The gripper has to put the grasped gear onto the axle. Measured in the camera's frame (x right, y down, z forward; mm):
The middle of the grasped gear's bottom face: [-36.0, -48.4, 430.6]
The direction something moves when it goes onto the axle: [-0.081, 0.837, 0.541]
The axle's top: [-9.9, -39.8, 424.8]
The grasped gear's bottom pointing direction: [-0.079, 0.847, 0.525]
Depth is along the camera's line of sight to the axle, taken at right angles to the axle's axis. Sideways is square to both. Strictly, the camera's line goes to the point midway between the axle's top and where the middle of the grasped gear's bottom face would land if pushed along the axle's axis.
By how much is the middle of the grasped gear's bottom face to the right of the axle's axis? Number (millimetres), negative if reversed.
-26.1
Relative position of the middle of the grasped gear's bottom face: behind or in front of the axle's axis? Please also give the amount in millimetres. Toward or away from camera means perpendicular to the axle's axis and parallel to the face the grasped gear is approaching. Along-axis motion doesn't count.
10.1 mm behind
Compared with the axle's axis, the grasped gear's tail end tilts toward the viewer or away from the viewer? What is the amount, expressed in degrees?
1.1° away
